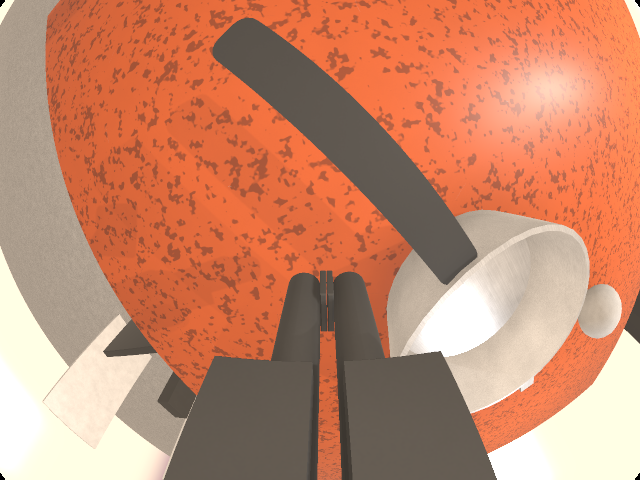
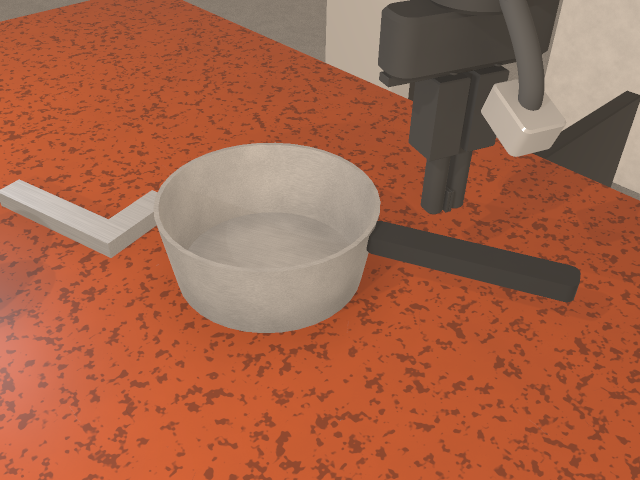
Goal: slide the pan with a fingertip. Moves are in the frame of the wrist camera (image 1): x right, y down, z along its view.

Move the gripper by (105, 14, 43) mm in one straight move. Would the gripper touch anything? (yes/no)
yes

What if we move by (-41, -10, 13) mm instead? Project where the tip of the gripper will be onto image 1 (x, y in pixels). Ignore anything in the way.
(242, 262)

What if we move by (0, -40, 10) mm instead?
(326, 199)

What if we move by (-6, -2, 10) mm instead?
(313, 280)

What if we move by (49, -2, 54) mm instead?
(397, 268)
